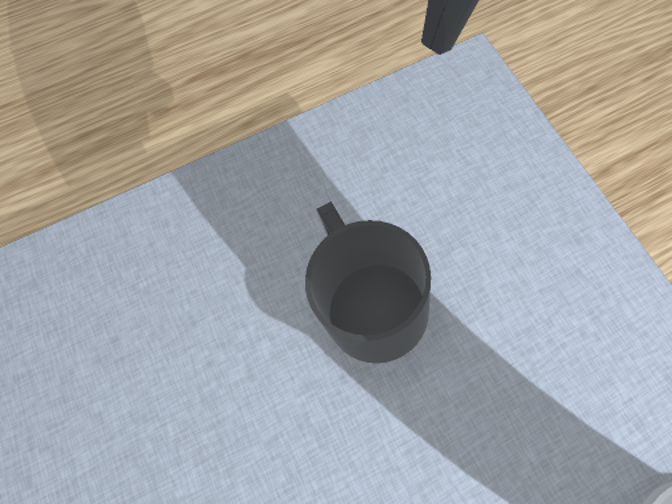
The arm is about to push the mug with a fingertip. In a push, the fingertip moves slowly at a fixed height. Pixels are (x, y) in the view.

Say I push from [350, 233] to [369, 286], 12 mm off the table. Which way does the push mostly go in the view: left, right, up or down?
down

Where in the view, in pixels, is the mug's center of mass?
[370, 292]

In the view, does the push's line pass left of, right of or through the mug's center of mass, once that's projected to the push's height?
Through it

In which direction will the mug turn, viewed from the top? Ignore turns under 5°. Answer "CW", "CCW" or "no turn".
no turn
